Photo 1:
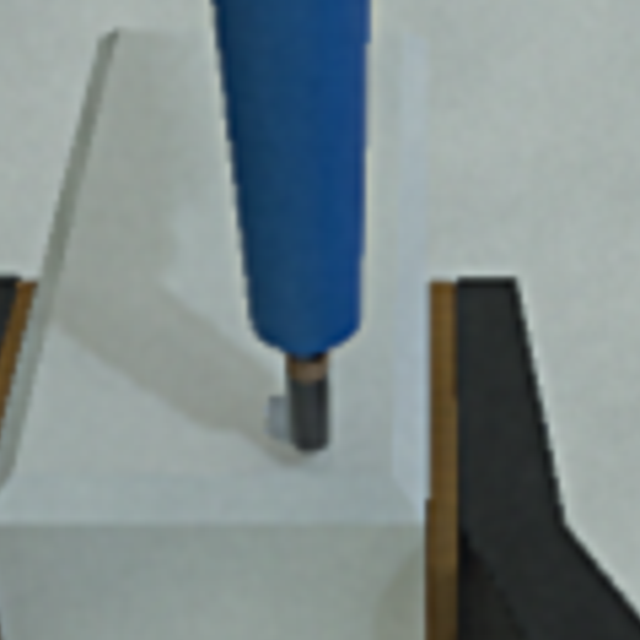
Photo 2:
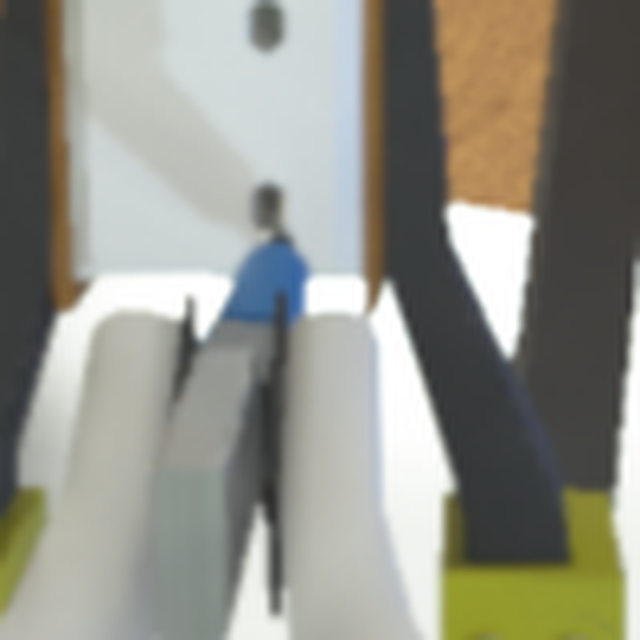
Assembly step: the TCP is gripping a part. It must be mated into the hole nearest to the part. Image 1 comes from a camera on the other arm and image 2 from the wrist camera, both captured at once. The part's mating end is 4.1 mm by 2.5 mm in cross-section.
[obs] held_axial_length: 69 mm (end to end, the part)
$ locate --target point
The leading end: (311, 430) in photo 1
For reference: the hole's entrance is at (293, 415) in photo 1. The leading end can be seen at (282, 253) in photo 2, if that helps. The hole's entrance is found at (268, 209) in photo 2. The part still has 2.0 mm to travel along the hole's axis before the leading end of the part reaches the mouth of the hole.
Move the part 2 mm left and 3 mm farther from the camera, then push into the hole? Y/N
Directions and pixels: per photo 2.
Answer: No. That move goes the wrong way. Move the part 2 mm left and 3 mm closer to the camera. Then slide it straight in.
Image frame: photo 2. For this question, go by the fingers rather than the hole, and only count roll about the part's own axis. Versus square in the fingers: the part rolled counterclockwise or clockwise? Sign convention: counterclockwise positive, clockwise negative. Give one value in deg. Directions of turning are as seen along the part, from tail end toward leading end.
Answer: 0
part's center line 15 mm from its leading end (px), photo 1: (301, 216)
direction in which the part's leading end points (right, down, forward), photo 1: [-0.02, 0.76, 0.65]
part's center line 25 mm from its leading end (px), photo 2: (256, 337)
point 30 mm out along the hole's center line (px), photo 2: (235, 304)
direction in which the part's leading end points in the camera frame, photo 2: [0.03, -0.26, 0.96]
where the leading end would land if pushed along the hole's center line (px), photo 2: (283, 247)
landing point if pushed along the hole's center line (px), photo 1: (312, 455)
